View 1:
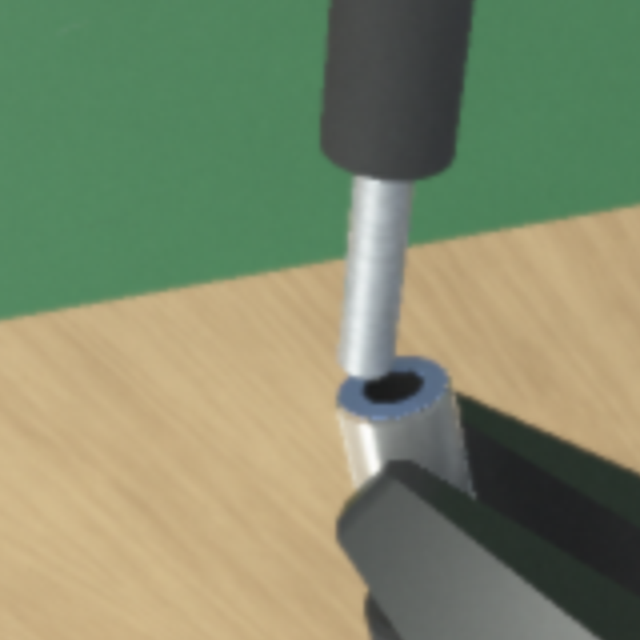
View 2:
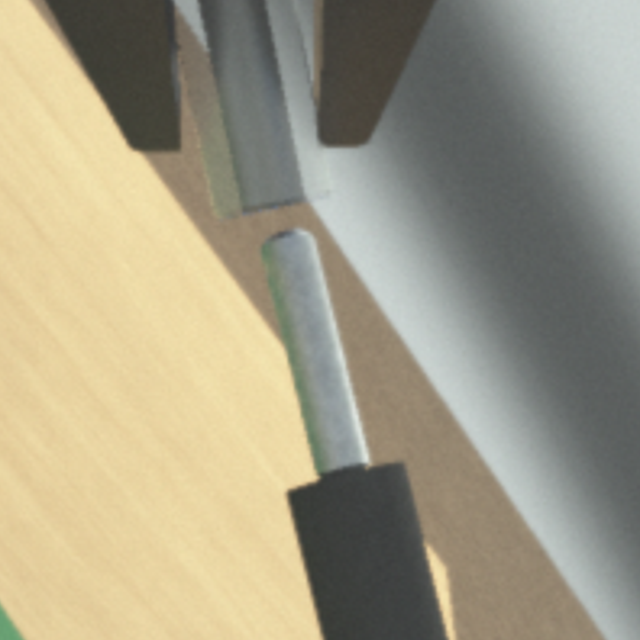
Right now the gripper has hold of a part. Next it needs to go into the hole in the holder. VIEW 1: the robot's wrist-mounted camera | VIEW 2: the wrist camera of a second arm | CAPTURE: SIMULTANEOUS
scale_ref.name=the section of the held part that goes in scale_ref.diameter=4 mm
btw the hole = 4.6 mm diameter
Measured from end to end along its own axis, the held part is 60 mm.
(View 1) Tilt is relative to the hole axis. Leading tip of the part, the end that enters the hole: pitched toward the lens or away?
Away

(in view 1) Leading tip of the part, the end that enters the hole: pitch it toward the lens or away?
Toward the lens

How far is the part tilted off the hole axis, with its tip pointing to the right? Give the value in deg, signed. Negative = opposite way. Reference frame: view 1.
-14

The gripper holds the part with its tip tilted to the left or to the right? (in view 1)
The tip is tilted to the left.
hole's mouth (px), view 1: (392, 386)
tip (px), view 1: (365, 366)
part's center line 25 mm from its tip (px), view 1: (397, 50)
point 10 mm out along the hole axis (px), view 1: (367, 266)
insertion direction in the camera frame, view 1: [0.13, 0.86, 0.50]
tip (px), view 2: (284, 235)
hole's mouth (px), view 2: (274, 208)
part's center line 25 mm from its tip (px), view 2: (368, 571)
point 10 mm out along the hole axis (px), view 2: (303, 347)
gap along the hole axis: 2 mm
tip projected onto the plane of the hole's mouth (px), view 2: (278, 207)
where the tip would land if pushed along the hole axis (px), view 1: (370, 390)

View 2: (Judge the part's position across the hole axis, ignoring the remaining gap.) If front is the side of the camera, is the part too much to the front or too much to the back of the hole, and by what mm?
Too much to the back, 2 mm.

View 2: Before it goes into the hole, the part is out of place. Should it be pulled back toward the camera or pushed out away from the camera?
Pulled back
